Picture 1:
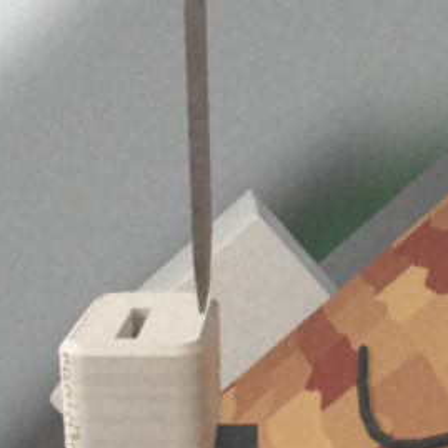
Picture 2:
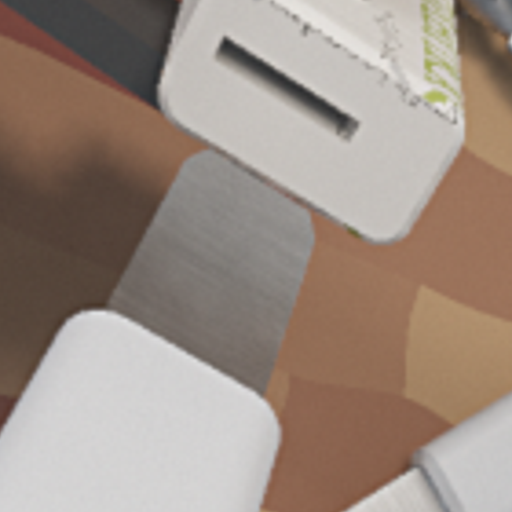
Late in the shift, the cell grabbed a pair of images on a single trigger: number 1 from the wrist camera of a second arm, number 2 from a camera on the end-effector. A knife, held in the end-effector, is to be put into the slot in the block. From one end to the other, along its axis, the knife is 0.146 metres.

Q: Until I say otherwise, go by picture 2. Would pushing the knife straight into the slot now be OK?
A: No. Swing the knife's back end 5° right, pivoting on its leading end. Shift the knife 2.0 mm right and 10.1 mm toward the camera. Then slide it straight in.
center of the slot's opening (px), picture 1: (134, 322)
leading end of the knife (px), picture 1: (204, 298)
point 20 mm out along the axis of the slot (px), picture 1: (127, 182)
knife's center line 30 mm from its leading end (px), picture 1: (197, 83)
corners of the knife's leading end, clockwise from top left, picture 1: (204, 283), (210, 283), (205, 313), (198, 313)
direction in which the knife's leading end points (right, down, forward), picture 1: [0.00, 0.91, 0.41]
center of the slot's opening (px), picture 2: (287, 91)
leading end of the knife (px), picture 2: (258, 183)
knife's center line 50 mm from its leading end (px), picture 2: (182, 359)
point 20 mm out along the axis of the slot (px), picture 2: (280, 156)
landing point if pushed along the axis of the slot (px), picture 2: (259, 172)
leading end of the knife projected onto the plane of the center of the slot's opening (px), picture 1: (205, 319)
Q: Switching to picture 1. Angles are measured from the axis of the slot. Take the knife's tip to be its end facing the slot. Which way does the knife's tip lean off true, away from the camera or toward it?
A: Away
